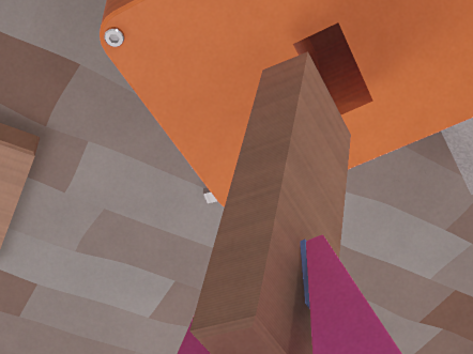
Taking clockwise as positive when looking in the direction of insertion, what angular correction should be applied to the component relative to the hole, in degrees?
2°
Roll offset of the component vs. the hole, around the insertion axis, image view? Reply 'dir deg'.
ccw 2
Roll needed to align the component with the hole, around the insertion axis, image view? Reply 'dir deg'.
cw 2
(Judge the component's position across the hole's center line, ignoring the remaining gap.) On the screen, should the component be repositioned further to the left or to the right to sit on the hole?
It should be repositioned further to the right.
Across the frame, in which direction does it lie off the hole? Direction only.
left
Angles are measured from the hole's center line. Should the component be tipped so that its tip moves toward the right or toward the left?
Its tip should move toward the left.
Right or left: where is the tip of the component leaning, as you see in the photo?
right
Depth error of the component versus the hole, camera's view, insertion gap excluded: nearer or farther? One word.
nearer
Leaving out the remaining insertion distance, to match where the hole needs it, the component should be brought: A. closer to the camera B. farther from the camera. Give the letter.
B
